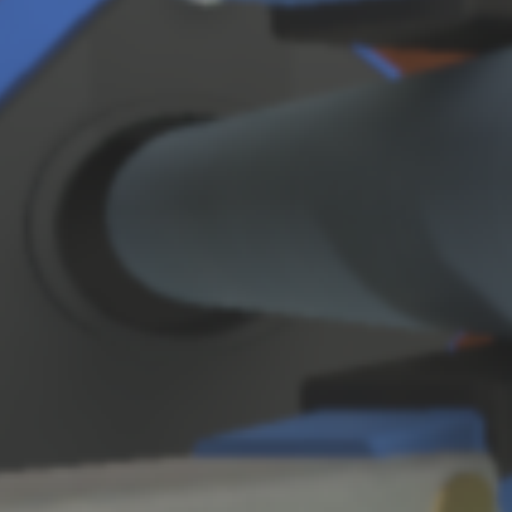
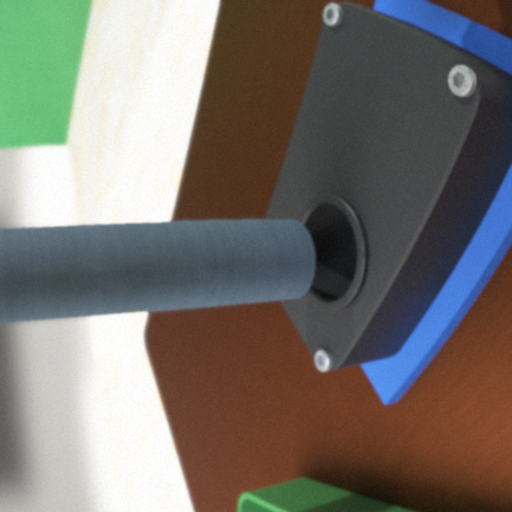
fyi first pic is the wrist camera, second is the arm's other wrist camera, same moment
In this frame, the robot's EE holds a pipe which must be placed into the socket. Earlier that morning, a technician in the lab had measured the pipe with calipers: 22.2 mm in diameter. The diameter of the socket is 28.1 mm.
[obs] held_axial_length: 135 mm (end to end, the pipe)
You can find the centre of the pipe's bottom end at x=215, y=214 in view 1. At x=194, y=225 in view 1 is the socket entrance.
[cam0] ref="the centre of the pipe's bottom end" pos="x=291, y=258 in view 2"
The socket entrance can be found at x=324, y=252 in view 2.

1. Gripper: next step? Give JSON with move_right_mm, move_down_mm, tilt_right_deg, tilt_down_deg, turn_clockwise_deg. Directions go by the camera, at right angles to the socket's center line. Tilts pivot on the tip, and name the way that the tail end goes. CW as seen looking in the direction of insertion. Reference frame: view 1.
{"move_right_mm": 0.2, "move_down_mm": 1.2, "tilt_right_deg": 0, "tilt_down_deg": 0, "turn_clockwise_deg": 0}
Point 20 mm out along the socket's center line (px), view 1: x=234, y=223
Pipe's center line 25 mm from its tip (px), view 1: x=271, y=211
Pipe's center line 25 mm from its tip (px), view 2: x=212, y=263
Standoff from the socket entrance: 12 mm
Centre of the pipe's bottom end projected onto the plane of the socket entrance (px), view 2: x=325, y=257
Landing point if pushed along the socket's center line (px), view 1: x=192, y=215
